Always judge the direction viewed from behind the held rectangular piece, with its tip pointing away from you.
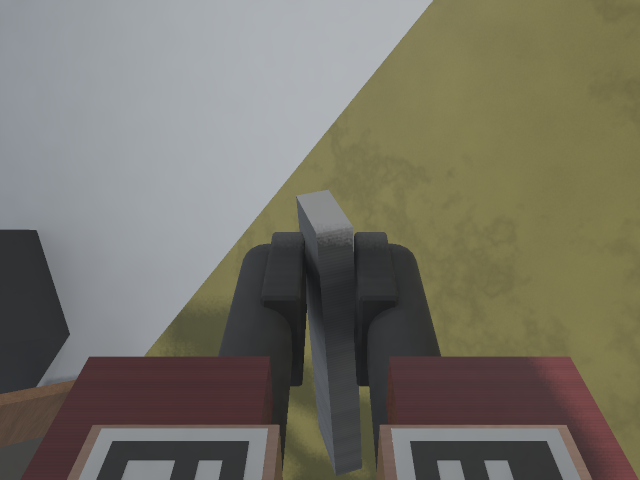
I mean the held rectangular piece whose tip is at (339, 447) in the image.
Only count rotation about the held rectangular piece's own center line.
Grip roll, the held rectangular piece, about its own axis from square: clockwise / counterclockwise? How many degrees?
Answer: 16° counterclockwise
